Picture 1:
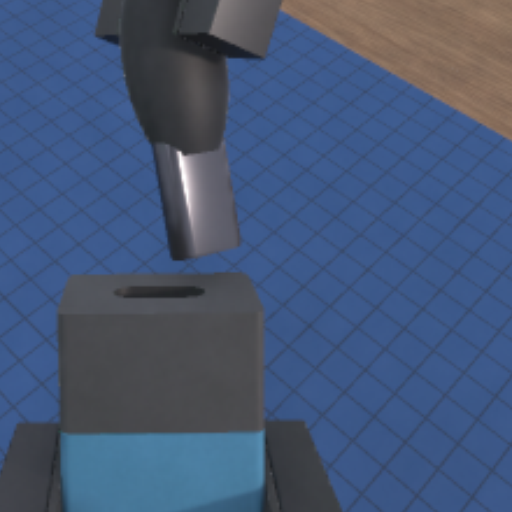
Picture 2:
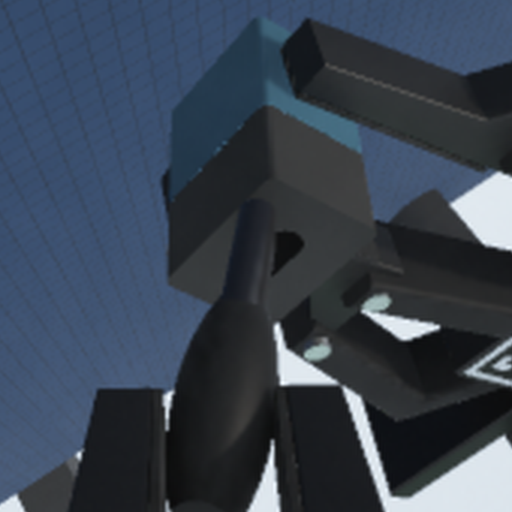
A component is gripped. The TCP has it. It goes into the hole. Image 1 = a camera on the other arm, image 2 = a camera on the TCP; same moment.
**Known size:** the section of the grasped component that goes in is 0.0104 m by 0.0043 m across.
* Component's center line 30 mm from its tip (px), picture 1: (167, 15)
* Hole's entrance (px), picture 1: (159, 291)

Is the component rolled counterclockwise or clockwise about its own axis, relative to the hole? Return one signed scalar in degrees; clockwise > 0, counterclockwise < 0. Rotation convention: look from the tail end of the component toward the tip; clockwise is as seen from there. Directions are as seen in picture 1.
-36
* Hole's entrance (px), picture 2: (269, 258)
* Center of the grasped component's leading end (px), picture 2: (258, 227)
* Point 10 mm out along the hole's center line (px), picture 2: (274, 323)
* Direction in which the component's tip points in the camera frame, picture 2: [0.20, -0.64, 0.74]
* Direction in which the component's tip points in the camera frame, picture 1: [0.16, 0.99, -0.02]

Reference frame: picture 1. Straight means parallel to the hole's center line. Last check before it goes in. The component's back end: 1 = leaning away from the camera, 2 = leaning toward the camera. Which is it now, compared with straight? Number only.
1

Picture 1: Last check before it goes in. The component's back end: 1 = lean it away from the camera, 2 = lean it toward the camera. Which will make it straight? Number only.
2
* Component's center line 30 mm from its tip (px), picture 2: (213, 465)
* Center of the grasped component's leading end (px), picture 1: (207, 252)
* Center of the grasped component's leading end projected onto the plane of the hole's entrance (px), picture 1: (207, 276)

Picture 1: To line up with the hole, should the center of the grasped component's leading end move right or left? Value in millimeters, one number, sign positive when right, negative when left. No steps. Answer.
-5.8

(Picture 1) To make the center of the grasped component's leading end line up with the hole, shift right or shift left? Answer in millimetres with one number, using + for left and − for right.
5.8
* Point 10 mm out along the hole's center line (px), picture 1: (158, 207)
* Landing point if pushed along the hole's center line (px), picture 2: (256, 208)

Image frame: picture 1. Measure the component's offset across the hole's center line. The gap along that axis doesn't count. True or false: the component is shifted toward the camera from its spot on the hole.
False

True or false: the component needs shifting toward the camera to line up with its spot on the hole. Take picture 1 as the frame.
True
